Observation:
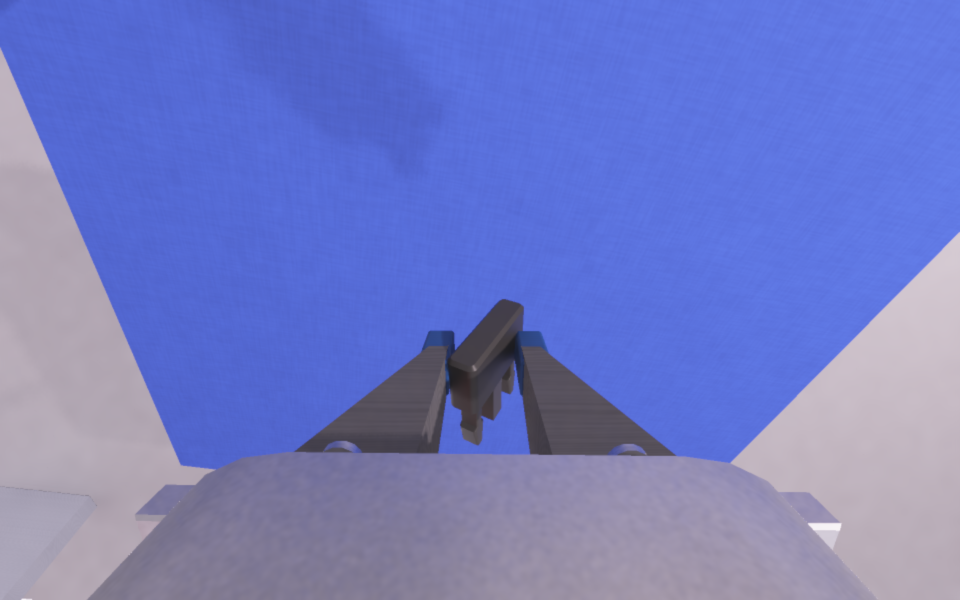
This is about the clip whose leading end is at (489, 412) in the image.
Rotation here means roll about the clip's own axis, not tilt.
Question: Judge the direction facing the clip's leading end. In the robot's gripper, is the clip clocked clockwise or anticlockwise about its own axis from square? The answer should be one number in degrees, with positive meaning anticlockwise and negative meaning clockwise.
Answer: +28
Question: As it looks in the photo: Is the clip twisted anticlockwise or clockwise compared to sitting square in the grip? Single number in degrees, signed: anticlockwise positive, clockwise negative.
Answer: -28
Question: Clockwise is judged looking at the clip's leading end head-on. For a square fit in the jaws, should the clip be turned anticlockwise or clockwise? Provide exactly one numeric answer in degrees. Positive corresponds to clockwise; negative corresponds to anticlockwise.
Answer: +28
